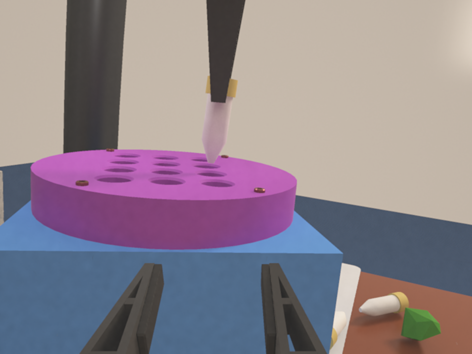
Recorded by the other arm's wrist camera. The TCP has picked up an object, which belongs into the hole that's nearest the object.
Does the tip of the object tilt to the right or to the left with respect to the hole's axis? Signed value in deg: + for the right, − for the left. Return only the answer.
-4
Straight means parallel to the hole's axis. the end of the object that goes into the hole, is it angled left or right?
left
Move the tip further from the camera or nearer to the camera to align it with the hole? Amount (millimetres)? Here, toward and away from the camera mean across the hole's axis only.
Can't tell exactly from this view: somewhere between 12.0 mm nearer and 3.0 mm further. I'd look again from closer, or from another side.
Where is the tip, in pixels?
(210, 162)
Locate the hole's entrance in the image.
(210, 173)
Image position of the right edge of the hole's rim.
(225, 174)
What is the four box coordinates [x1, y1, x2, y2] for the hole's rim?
[196, 170, 225, 176]
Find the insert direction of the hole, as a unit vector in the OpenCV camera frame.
[-0.08, 0.98, 0.19]
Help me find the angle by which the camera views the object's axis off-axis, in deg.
81 degrees
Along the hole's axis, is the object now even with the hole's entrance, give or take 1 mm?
No
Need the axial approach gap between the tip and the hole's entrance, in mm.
7.0 mm
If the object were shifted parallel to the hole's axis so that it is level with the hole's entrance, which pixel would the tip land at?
(210, 173)
